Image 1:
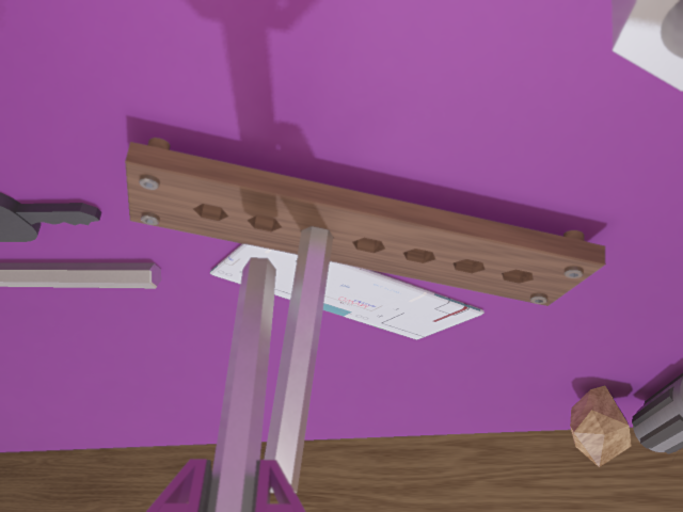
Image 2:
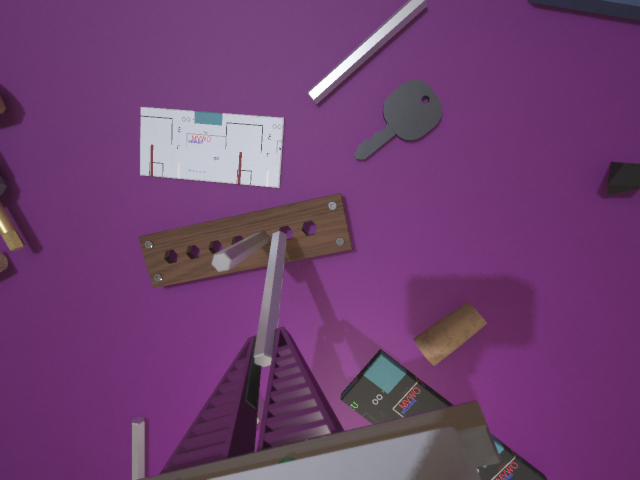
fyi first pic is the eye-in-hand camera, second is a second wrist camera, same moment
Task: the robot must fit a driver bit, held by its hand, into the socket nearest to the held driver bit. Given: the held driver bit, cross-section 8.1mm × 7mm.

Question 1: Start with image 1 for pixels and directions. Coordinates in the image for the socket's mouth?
(264, 223)

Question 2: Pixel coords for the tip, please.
(259, 267)

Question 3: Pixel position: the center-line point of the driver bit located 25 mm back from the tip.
(251, 340)

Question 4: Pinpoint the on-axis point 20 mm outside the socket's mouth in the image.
(250, 299)

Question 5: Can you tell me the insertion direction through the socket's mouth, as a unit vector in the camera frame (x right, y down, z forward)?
[0.12, -0.90, 0.41]

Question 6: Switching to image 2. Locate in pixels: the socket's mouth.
(285, 233)

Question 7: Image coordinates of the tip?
(279, 236)

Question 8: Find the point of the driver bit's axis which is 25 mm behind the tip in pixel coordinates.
(275, 270)

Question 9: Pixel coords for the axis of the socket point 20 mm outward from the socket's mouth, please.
(277, 238)

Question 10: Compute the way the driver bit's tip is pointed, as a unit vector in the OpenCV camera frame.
[-0.01, -0.61, 0.79]

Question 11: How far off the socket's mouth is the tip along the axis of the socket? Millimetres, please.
11.7 mm

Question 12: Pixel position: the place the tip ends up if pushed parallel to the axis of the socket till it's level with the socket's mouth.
(284, 233)

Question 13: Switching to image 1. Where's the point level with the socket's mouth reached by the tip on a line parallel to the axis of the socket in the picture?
(267, 224)

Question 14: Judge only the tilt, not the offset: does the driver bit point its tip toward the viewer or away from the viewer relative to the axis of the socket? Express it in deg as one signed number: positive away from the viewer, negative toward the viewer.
+29

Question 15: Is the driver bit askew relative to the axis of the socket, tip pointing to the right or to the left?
left

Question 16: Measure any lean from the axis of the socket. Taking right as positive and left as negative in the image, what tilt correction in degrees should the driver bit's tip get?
2°

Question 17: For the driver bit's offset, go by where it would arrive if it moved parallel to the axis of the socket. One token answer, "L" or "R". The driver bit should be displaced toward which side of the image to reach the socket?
L

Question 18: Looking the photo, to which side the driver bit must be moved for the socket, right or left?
Left

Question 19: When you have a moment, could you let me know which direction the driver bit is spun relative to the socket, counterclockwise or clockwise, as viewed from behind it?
Counterclockwise

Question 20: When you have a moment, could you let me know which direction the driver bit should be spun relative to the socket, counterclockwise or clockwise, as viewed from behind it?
Clockwise
